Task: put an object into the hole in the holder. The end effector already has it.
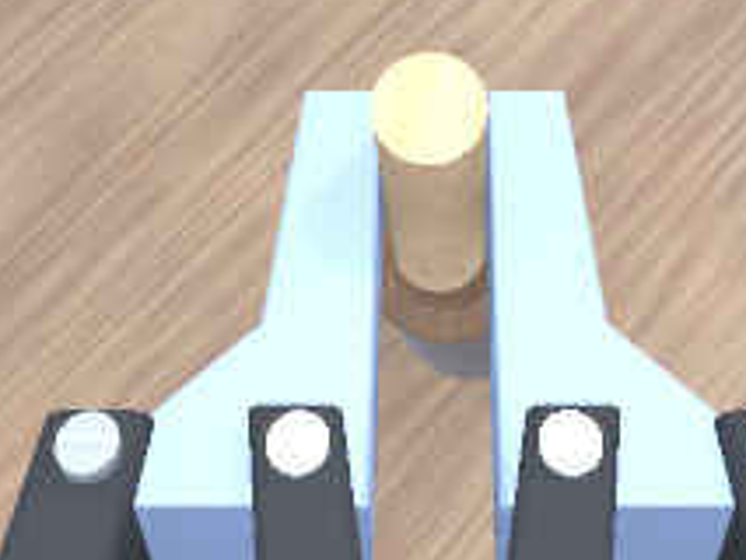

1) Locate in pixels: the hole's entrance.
(447, 250)
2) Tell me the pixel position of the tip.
(439, 244)
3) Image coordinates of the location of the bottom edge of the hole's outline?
(447, 300)
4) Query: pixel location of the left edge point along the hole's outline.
(399, 251)
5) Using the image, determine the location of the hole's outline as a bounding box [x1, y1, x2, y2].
[399, 201, 495, 300]
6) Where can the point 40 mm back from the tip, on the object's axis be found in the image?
(429, 108)
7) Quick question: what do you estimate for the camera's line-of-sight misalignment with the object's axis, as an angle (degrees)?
15.1°
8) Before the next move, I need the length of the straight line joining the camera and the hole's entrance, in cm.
16.7 cm
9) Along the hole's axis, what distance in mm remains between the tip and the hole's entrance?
Hard to tell from nearly end-on: about 0 to 12 mm. A look from the side would help.
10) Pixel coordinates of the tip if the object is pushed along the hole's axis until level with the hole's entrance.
(447, 258)
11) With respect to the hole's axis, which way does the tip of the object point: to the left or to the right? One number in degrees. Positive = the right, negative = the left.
-6.3
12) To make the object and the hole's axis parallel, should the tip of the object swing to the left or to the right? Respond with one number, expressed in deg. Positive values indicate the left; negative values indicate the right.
-6.3
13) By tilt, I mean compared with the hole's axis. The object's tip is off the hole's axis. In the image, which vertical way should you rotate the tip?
Up
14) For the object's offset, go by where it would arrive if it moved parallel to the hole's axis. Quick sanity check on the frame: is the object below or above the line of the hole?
Below
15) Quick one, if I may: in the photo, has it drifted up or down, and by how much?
Down, 0.9 mm
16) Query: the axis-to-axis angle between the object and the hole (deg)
6.5°
